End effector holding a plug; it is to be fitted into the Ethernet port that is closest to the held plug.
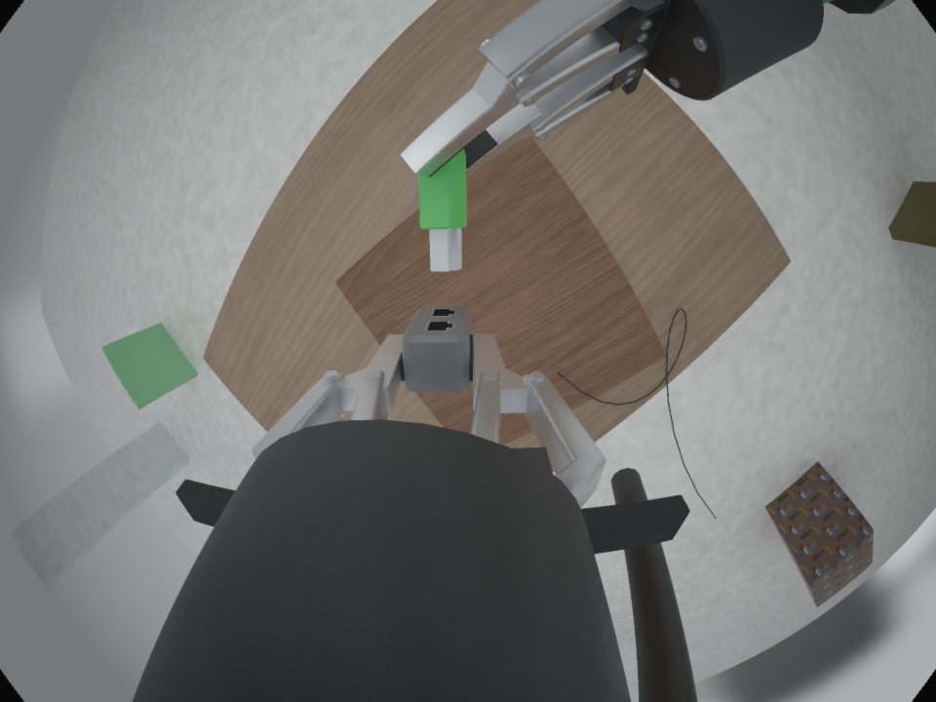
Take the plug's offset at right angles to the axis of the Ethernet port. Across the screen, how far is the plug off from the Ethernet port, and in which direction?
3.2 mm to the right

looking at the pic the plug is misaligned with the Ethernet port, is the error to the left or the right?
to the right
